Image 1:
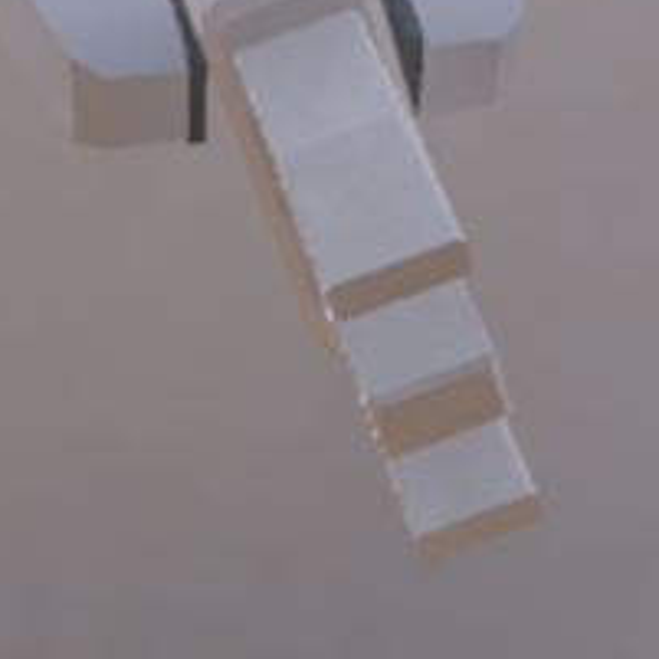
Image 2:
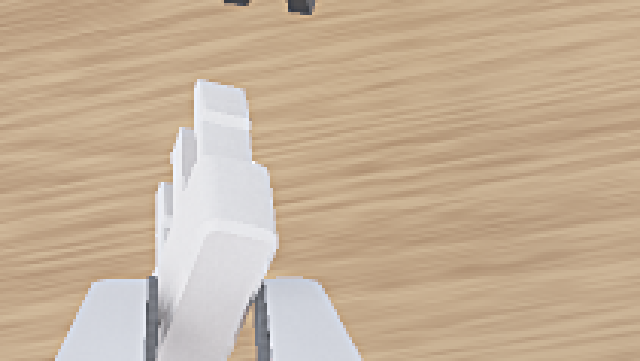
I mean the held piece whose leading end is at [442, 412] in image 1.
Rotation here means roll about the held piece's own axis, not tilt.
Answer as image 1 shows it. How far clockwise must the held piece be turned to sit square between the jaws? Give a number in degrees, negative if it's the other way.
17
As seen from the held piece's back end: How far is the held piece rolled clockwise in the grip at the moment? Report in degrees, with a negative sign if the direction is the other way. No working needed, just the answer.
17
